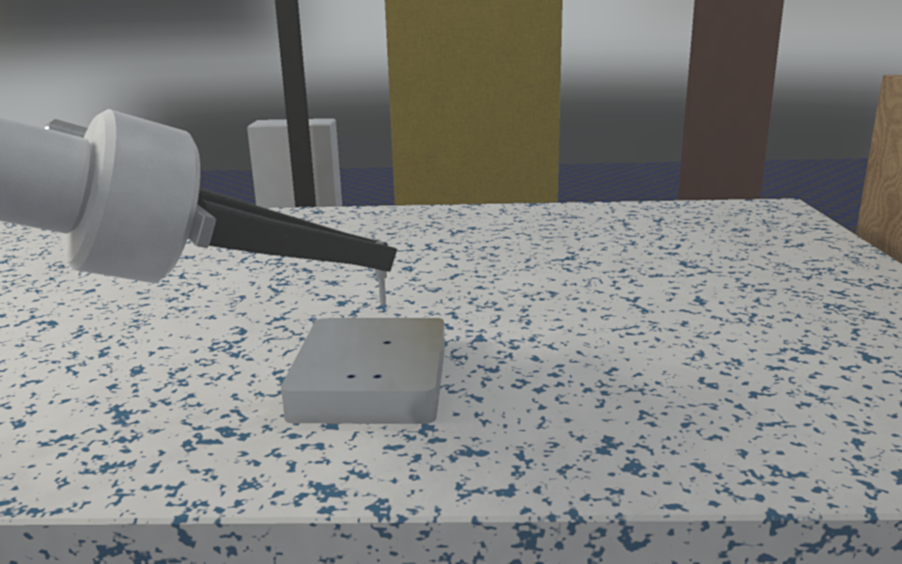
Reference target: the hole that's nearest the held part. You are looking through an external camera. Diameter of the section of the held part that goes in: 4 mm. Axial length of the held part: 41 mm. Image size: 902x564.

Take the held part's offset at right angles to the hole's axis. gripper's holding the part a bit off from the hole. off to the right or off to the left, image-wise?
to the left
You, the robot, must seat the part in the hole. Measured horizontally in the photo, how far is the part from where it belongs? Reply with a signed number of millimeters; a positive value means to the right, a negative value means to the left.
-1.1 mm
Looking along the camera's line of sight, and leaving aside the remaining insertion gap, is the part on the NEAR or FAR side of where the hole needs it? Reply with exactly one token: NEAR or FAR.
NEAR
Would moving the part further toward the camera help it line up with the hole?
No
